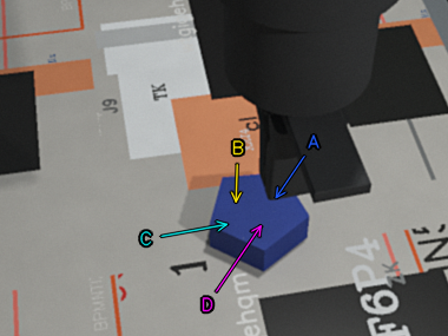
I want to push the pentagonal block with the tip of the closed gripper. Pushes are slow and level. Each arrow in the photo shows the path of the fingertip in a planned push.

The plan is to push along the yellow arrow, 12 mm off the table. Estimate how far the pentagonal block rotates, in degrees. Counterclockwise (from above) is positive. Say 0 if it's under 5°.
12
